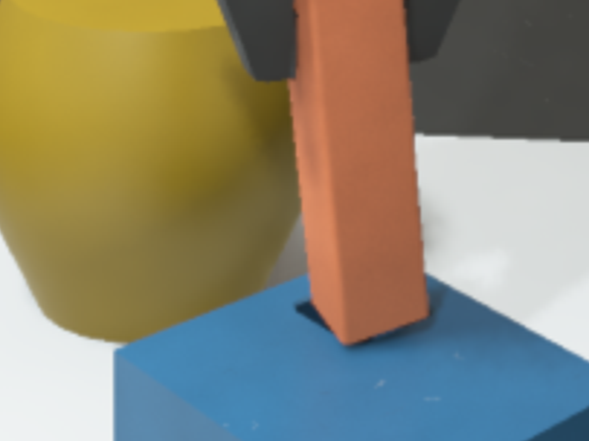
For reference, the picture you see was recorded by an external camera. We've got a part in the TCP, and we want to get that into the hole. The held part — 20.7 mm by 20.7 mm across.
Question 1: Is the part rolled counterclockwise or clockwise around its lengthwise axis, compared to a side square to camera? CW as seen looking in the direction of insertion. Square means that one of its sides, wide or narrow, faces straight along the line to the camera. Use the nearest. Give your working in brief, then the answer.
Across its lower end, its midline runs from (326, 321) to (412, 292)
Square to the camera, that would run from (323, 313) to (416, 300)
So it's rolled about 20° counterclockwise
=> counterclockwise
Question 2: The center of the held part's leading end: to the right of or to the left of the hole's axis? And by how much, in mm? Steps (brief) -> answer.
Lower end at (369, 306), hole at (363, 307)
Gap along the axis ≈ 4.0 mm
Pushed straight in, it lands at (369, 323)
Its miss has a component of 6.1 px right
Scale that way ≈ 4.47 px/mm
Offset = 6.1 / 4.47 = 1.4 mm
=> right, 1.4 mm
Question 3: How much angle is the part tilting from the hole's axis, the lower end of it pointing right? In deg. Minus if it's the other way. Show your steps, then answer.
Lower end at (369, 306)
50 mm back along its center line: (351, 106)
If it were straight, that would be at (378, 96)
The difference has a component of 26.6 px left
At about 4.68 px/mm, that's 26.6 / 4.68 = 5.7 mm
Its rear end leans asin(5.7 / 50) = 7° that way, so its lower end points right
=> +7
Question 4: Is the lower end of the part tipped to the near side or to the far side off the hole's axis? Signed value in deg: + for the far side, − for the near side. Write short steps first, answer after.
If it were straight, the part would be seen about 61° from end-on
It's seen about 56° from end-on
Its rear end leans 61 - 56 = 5° to the near side, so its lower end points to the far side
=> +5
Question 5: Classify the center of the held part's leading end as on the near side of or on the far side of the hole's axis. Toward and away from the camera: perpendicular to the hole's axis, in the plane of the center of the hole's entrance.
near side
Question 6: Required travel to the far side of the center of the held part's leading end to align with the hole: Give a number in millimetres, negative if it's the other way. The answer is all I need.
+6.9
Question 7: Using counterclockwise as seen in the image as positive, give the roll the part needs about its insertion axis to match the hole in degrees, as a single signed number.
18
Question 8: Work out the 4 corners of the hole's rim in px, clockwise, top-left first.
(289, 304), (369, 272), (437, 310), (357, 345)
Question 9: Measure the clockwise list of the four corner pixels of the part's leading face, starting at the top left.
(309, 298), (394, 270), (431, 315), (344, 346)
